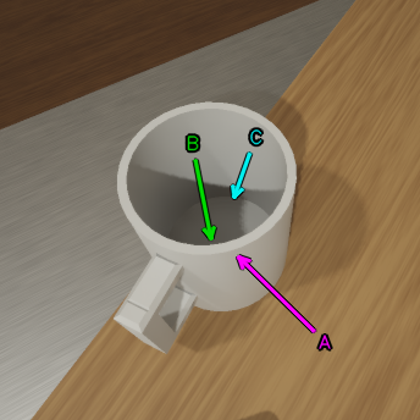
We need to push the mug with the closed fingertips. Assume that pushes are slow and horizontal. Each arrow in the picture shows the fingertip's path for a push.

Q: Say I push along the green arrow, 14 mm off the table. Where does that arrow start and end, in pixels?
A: From [195, 160] to [210, 238]

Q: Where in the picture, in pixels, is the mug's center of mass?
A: [211, 233]

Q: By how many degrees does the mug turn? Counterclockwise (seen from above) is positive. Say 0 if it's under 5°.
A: 0
